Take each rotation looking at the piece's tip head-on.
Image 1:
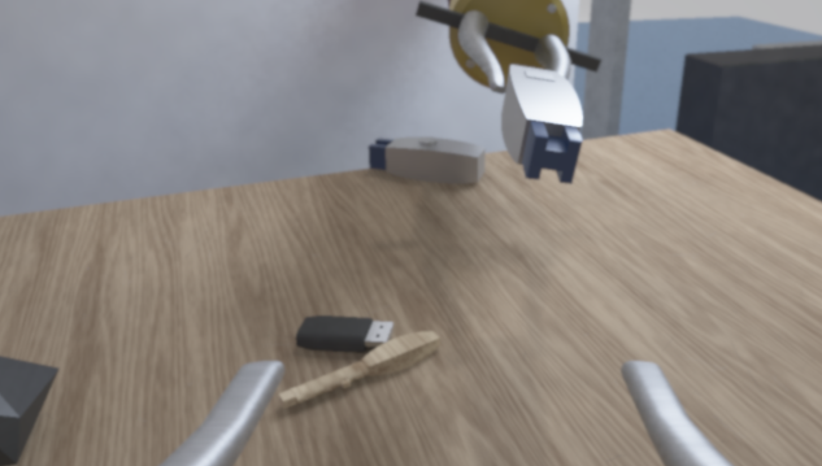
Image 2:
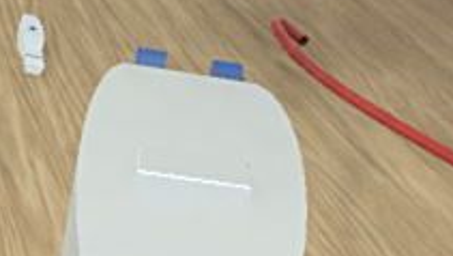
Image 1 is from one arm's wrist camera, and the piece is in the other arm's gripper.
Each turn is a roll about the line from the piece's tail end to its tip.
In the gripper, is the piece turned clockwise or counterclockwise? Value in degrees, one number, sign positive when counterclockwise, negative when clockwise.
+8

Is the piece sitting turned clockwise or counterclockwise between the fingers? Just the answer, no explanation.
Counterclockwise
